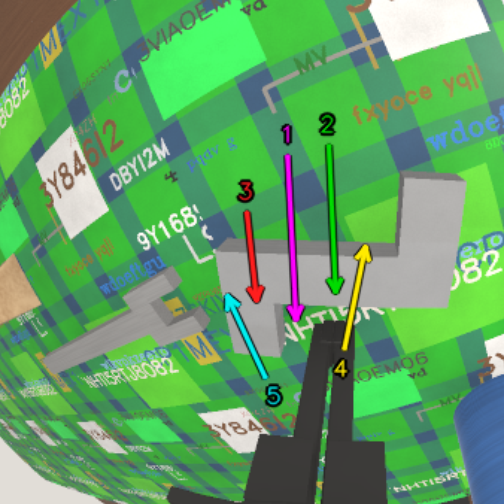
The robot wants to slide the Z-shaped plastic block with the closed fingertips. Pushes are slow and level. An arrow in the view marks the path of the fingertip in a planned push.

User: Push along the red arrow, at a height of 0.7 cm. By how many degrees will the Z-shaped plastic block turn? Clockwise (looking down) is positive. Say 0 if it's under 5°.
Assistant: -28
